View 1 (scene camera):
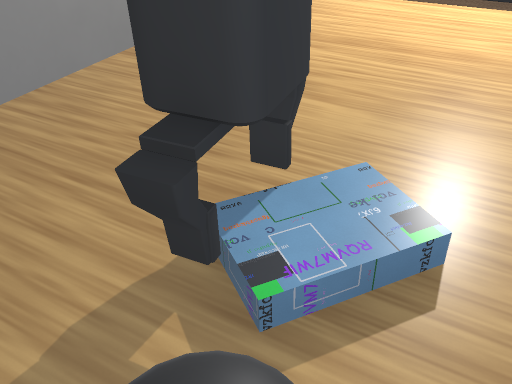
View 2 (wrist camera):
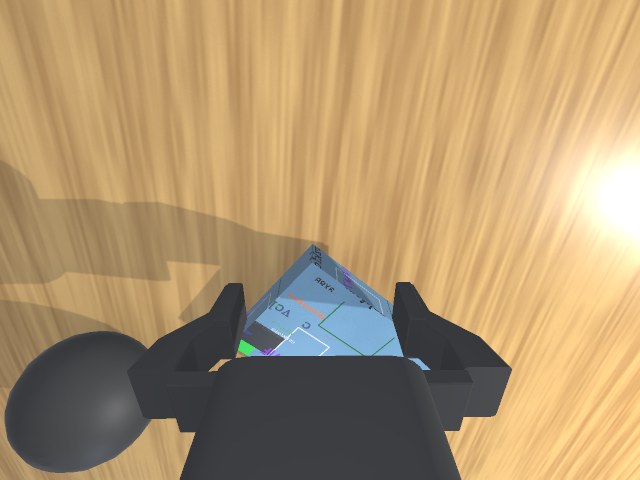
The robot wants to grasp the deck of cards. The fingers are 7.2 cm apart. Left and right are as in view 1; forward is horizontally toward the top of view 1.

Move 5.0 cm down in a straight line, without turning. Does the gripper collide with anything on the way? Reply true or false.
true
